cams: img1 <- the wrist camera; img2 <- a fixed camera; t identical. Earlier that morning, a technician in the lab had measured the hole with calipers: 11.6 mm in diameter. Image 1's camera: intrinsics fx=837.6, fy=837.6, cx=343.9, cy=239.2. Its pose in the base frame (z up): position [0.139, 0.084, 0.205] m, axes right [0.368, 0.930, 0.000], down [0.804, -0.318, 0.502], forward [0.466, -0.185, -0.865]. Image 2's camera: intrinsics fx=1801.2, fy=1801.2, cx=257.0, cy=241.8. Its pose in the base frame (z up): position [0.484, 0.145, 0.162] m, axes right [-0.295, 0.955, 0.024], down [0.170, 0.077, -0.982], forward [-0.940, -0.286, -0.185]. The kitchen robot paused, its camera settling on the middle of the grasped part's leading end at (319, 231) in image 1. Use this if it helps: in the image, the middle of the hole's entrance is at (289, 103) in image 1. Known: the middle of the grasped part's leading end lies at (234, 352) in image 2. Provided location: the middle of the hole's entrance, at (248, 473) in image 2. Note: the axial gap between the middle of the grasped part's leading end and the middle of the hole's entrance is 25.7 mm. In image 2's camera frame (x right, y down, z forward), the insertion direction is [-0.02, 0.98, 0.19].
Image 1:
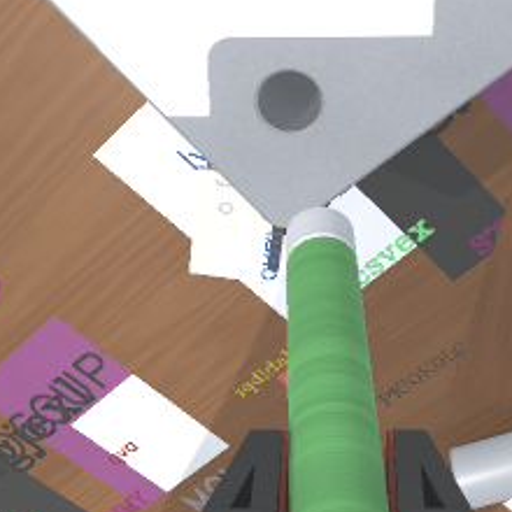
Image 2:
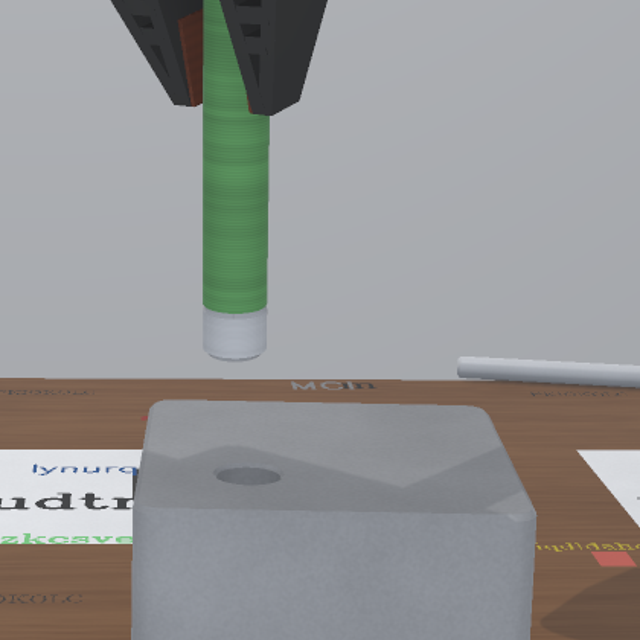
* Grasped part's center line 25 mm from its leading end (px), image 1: (327, 336)
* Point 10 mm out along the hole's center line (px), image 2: (250, 420)
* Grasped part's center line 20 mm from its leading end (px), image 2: (235, 240)
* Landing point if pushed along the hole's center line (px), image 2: (231, 497)
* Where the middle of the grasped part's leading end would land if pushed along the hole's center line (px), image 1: (323, 164)
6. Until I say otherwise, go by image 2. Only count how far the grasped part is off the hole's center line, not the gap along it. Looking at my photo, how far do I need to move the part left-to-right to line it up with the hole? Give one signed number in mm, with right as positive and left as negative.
+3.0 mm
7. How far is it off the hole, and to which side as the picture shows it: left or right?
3.0 mm to the left
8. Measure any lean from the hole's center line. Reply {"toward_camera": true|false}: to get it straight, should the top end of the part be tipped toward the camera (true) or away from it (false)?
{"toward_camera": false}
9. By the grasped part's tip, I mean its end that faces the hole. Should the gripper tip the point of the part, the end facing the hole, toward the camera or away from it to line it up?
Toward the camera
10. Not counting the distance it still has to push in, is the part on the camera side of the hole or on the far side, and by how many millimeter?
On the camera side, 13.1 mm.
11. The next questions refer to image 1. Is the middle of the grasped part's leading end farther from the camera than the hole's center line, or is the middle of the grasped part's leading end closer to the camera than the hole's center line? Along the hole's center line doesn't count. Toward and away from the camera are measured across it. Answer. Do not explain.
Farther
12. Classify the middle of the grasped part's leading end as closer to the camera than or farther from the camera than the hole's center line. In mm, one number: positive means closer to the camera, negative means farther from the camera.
-11.3
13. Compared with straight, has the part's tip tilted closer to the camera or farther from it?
Closer to the camera.
